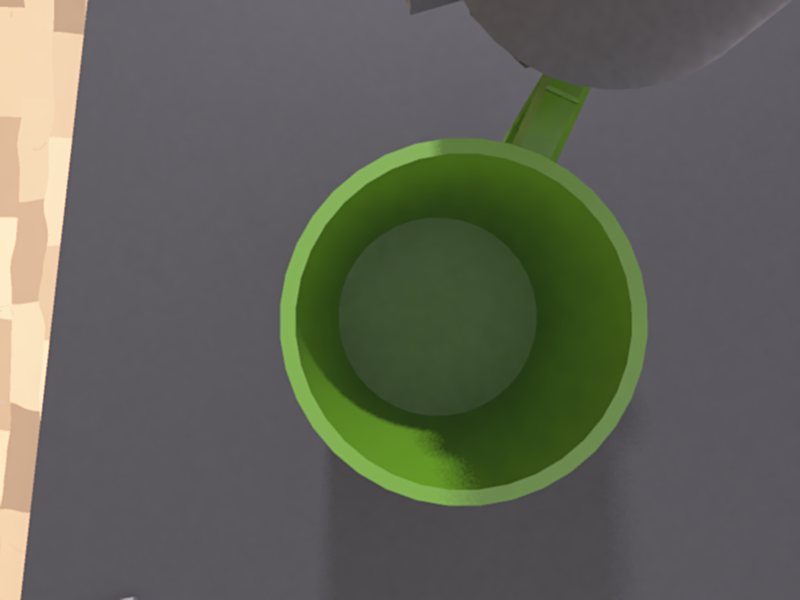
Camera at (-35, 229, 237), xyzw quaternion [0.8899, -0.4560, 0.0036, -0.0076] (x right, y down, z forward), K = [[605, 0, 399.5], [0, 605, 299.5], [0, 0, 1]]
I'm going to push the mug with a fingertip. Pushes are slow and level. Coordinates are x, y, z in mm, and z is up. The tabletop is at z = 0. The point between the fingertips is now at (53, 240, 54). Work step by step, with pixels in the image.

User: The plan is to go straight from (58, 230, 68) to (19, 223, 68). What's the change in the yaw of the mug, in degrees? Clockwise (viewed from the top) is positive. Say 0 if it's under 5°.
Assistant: Center of mass: (452, 300)
Path: (588, 40) to (530, 166)
Looking along the push, its line passes 2 mm left of the center of mass.
That leaves almost no lever to turn it.
Answer: 0
